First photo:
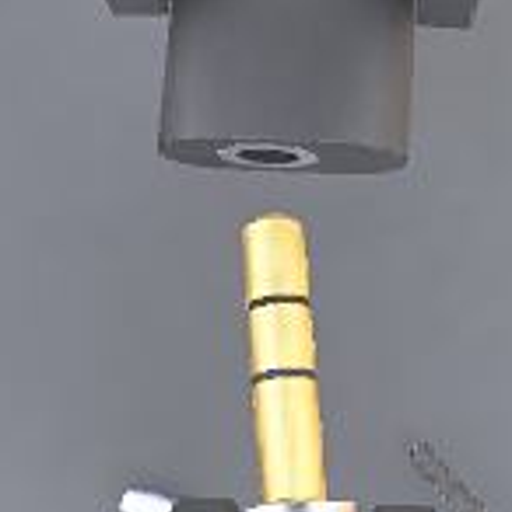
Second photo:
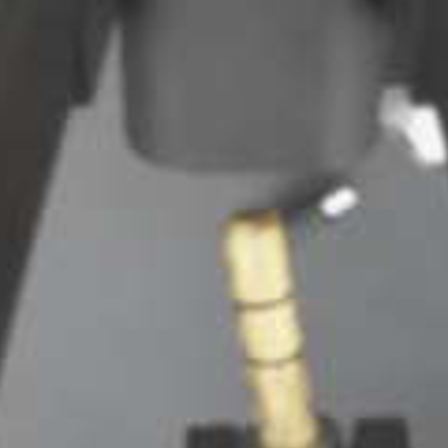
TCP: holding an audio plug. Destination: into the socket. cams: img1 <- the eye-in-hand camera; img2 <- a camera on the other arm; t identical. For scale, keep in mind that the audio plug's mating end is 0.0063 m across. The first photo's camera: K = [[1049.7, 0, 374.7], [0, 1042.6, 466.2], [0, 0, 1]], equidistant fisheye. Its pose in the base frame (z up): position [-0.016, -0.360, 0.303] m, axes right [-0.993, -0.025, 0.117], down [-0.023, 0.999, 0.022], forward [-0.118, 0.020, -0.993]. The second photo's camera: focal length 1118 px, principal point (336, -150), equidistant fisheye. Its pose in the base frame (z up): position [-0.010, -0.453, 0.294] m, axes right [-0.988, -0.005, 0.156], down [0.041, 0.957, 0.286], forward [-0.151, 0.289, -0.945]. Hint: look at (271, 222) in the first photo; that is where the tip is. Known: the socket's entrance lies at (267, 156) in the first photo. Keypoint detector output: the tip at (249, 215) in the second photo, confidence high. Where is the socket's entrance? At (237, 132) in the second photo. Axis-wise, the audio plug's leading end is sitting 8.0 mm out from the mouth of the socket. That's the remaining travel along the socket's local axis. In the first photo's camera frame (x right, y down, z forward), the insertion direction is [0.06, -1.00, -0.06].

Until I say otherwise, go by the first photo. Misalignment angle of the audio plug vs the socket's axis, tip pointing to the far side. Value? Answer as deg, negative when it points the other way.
+14
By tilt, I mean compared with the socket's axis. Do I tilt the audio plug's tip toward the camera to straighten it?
Yes.
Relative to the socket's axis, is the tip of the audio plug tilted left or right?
Left
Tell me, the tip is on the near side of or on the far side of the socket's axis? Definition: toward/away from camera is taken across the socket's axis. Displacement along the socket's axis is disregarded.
Near side
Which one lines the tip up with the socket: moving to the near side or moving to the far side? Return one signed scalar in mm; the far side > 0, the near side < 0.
+4
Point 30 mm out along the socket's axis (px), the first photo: (250, 432)
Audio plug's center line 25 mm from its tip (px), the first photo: (290, 460)
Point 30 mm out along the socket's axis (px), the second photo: (240, 336)
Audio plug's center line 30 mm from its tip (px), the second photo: (289, 439)
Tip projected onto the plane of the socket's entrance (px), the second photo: (249, 154)
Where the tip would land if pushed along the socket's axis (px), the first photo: (277, 147)
